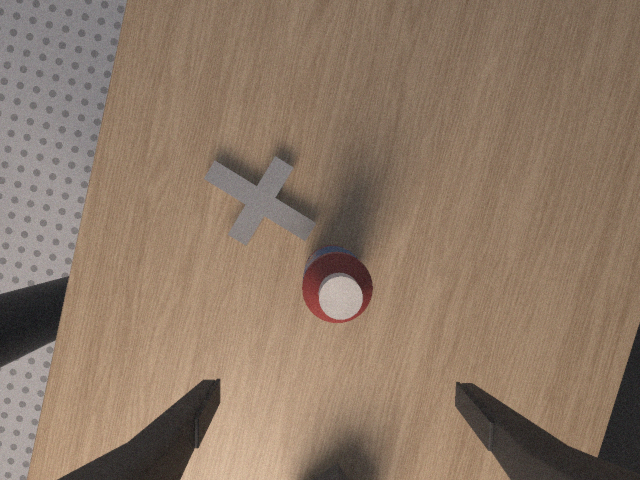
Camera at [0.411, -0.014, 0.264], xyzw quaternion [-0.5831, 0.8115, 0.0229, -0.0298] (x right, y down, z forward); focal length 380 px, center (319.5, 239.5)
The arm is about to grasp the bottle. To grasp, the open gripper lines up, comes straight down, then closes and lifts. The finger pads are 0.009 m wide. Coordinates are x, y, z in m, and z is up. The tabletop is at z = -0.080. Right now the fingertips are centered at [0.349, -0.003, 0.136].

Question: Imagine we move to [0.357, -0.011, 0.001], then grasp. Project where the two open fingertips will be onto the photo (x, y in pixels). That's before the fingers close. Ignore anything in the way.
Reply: [273, 286] and [390, 288]

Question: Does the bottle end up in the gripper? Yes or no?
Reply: Yes

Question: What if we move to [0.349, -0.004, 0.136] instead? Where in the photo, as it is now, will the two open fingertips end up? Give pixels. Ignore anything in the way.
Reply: [221, 390] and [456, 393]

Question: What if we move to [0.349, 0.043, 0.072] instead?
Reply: [164, 361] and [324, 363]
